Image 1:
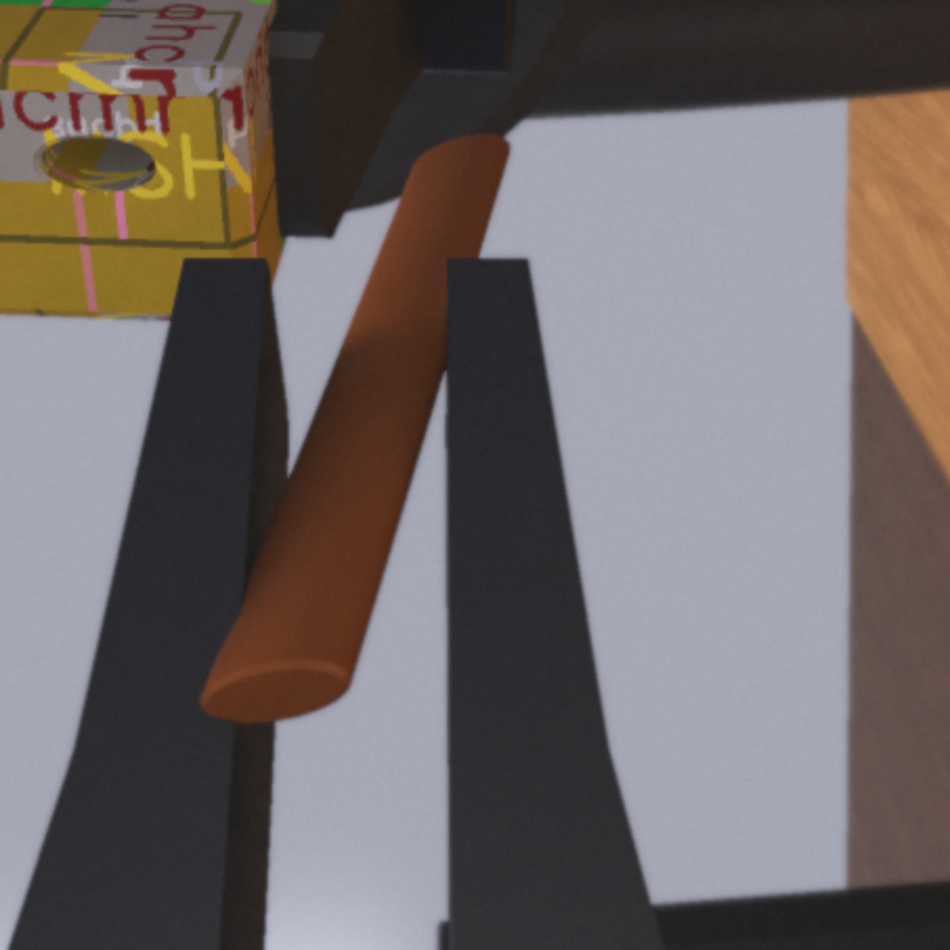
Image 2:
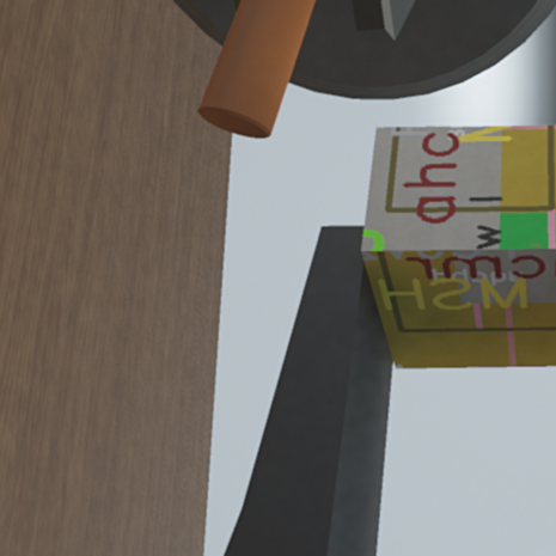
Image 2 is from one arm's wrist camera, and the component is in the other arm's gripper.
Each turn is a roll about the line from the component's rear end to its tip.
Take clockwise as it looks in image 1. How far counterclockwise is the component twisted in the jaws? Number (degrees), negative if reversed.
24
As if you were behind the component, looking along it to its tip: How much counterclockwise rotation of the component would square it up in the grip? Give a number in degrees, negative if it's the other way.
-24
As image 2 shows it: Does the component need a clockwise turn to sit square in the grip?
no
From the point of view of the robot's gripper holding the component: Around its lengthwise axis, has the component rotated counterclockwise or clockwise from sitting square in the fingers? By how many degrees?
counterclockwise, 24°
